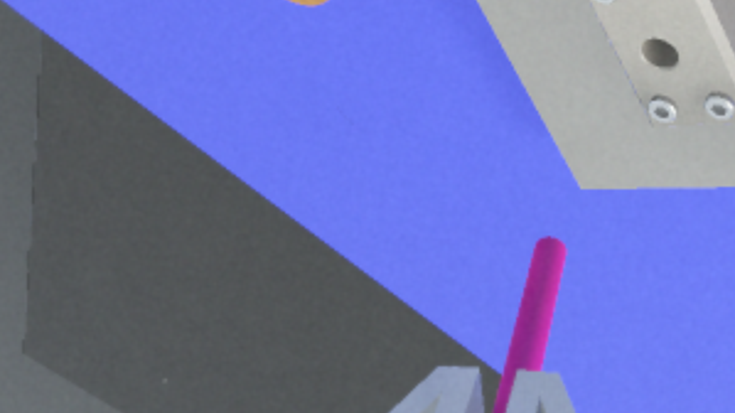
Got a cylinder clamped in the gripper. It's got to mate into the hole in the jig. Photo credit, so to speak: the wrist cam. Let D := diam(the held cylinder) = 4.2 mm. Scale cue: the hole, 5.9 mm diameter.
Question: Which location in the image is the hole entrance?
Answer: x=659, y=54

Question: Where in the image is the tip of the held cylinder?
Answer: x=550, y=249

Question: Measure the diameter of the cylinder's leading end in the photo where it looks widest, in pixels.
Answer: 33 px

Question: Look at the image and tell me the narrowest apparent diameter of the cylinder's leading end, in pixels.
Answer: 26 px

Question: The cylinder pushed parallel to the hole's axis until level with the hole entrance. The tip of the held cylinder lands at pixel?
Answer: x=642, y=51

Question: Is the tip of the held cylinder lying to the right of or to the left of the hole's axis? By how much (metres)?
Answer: left, 0.0025 m

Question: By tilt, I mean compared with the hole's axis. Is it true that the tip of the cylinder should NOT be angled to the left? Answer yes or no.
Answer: yes

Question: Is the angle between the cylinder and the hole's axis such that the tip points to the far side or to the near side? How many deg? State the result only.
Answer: far side, 17°

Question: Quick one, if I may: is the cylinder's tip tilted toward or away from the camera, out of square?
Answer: Away

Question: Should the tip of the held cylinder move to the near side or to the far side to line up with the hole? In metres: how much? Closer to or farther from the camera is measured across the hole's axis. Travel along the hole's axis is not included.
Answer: near side, 0.0010 m
